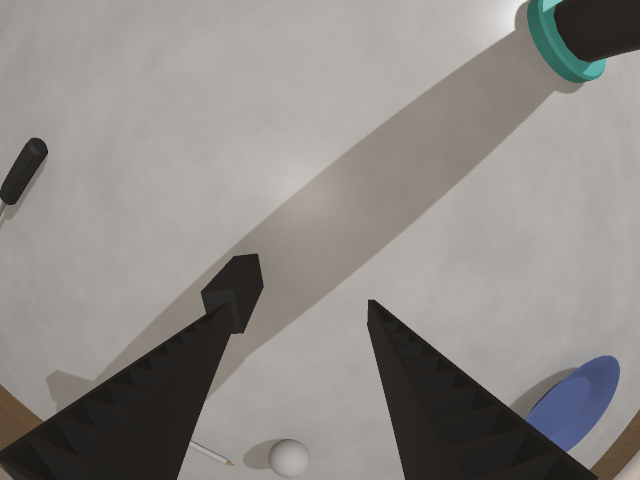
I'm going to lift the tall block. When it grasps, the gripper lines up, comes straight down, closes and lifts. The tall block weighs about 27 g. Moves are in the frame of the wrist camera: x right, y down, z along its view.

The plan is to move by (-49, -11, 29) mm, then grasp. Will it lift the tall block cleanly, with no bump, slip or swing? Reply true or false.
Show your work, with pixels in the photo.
Open fingertips: (168, 280) and (272, 280)
Their height above the table: 44 mm
Way in: clear.
The fingers overlap it by 24 mm from their tips.
Width at the pads: 21 mm
Once gripped, the pads press on it head-on.
Weight: about 27 g
Center of mass: (237, 288), 9 mm horizontally from the middle of where it's gripped
The pads can hold that.
Answer: true
